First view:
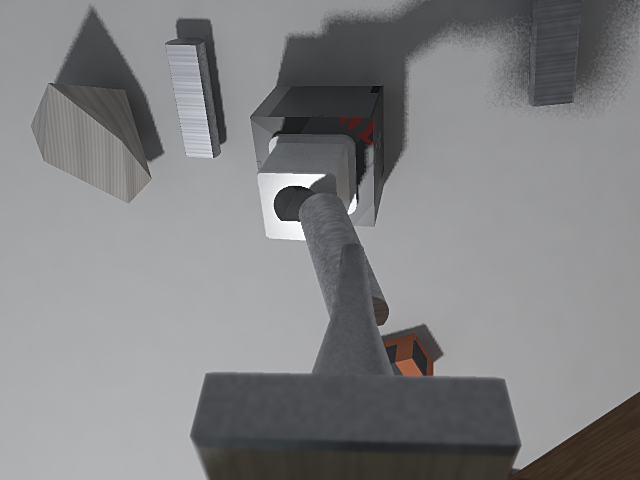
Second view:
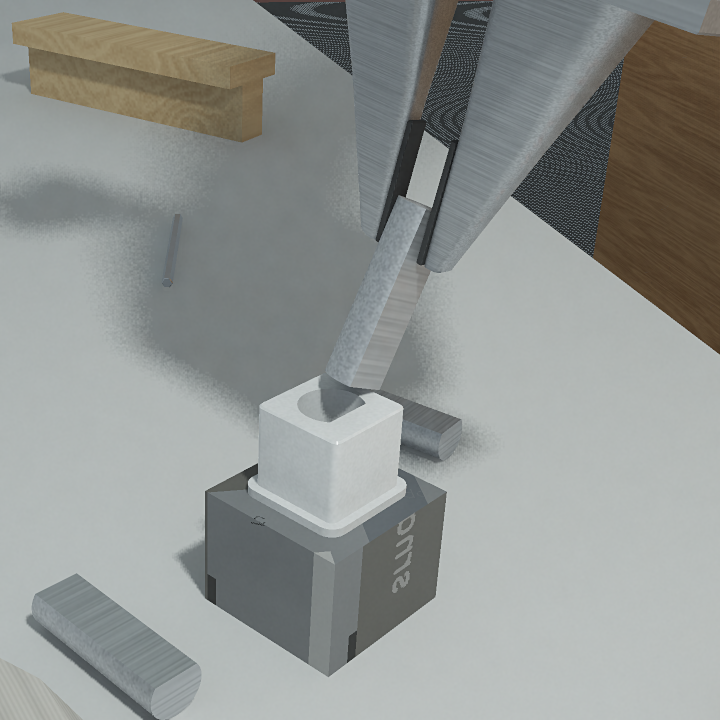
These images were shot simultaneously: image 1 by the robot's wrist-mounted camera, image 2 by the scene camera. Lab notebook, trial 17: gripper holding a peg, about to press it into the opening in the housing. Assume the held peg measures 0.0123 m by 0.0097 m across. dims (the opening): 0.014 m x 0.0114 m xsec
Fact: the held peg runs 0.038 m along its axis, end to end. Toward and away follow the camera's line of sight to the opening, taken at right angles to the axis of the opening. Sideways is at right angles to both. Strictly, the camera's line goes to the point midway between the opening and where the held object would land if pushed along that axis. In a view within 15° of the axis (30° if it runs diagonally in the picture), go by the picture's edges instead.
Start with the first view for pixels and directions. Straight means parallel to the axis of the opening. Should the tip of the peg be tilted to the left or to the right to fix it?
The tip should be tilted to the right.
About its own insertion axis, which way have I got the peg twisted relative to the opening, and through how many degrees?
Clockwise, through 3 degrees.
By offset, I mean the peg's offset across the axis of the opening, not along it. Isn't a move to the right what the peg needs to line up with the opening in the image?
No
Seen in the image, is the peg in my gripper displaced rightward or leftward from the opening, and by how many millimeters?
Rightward, 6.1 mm
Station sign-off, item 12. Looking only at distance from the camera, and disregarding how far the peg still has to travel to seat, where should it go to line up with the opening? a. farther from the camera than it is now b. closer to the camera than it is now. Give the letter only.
a
